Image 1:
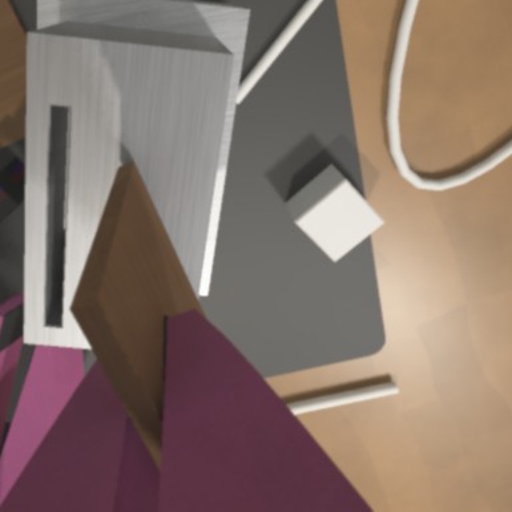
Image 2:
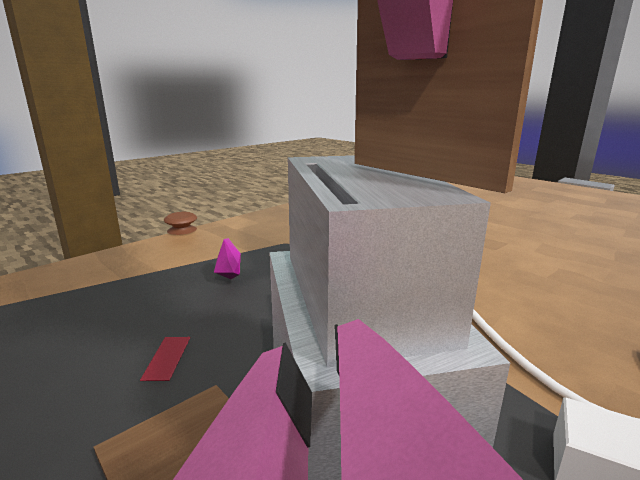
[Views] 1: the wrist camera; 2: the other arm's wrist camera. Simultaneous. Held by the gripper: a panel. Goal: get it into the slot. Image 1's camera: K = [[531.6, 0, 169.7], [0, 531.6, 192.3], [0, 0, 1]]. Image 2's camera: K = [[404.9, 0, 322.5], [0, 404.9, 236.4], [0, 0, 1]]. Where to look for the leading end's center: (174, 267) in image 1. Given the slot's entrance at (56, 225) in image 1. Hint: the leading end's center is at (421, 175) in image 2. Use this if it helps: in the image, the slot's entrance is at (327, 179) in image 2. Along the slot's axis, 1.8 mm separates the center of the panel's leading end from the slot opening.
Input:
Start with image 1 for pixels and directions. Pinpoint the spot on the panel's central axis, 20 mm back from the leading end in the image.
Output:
(173, 310)
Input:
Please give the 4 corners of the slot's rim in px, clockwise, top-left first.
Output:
(50, 105), (70, 107), (61, 327), (44, 325)
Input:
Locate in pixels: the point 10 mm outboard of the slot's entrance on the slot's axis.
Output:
(47, 242)
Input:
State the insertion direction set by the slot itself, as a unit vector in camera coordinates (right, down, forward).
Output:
[0.00, -0.35, 0.94]
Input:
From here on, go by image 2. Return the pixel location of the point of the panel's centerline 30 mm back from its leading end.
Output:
(429, 81)
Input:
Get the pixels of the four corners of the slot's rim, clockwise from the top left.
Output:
(306, 163), (316, 163), (359, 203), (343, 204)
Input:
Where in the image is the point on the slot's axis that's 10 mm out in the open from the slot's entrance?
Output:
(328, 150)
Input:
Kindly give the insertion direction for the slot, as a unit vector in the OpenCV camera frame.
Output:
[-0.01, 0.94, 0.35]
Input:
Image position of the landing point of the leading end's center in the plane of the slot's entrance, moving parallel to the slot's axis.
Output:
(421, 180)
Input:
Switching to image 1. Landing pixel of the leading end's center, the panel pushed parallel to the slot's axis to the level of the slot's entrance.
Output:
(174, 264)
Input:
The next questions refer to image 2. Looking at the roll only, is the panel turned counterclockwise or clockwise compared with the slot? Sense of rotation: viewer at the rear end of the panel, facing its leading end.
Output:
counterclockwise
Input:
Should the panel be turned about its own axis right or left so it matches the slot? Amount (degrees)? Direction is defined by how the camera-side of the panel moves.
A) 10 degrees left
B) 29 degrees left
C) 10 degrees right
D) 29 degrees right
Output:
B
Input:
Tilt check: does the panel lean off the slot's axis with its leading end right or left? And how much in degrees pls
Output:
right, 1 degree
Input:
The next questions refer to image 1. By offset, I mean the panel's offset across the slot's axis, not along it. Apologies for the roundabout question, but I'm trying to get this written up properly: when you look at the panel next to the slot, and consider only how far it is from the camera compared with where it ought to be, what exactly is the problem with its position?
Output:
It's too far from the camera
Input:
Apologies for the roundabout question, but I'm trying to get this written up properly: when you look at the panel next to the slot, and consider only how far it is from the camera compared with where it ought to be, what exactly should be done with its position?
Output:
Move it closer to the camera
